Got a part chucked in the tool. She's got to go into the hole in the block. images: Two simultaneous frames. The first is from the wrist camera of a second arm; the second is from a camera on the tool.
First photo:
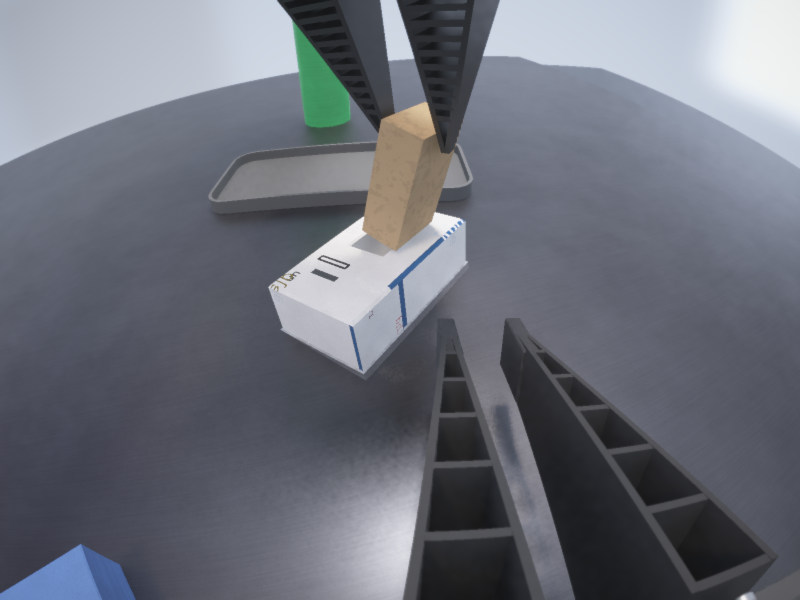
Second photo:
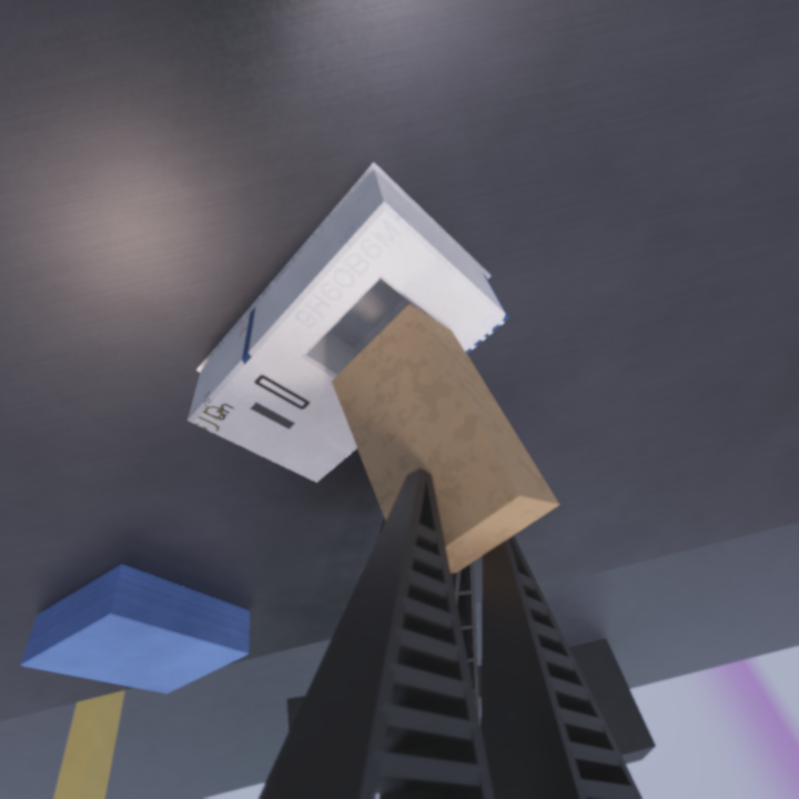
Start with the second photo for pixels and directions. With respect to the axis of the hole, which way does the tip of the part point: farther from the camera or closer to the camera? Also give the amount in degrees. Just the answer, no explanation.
14° closer
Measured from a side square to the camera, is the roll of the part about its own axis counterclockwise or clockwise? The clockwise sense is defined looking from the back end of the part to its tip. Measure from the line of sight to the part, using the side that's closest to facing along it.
counterclockwise
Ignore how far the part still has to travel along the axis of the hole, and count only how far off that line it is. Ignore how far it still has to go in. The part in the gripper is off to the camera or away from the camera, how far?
Away from the camera, 4 mm.
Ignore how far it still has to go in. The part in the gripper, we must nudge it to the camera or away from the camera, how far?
To the camera, 4 mm.
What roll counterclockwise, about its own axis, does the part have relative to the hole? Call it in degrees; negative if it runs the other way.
0
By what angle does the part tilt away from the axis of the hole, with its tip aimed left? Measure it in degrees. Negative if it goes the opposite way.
12
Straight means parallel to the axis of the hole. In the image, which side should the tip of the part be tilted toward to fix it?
Right
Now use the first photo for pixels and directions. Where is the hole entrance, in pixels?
(385, 233)
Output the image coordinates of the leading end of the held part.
(398, 225)
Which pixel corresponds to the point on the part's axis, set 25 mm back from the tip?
(408, 185)
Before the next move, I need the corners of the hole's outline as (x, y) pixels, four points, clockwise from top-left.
(349, 244), (388, 215), (420, 223), (382, 255)
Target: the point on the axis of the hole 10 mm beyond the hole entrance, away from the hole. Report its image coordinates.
(383, 216)
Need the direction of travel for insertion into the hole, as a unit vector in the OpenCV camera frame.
[0.09, 0.76, 0.64]
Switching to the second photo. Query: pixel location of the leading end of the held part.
(392, 355)
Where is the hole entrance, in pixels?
(368, 339)
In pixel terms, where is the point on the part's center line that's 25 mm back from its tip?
(425, 421)
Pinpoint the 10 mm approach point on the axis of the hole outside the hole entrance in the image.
(371, 358)
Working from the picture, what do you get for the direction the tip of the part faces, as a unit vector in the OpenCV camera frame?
[-0.36, -0.75, 0.55]
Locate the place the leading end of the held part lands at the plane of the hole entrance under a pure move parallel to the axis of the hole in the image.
(390, 345)
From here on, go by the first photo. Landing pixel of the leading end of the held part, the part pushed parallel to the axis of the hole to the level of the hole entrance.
(399, 234)
